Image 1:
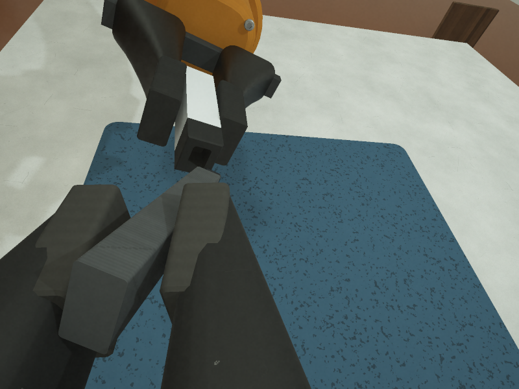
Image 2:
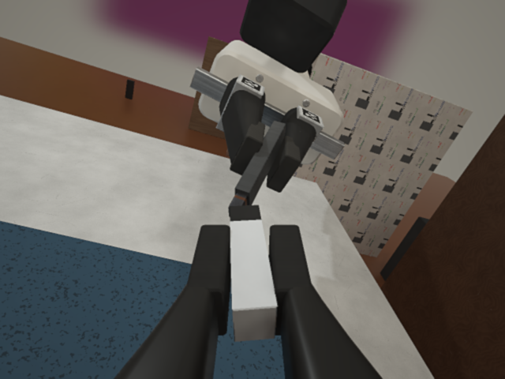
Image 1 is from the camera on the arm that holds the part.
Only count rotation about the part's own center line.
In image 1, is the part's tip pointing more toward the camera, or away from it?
Away
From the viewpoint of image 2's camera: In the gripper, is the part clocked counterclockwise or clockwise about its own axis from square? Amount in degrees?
Counterclockwise, 23°
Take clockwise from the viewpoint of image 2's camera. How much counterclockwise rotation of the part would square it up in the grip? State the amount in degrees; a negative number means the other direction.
-23
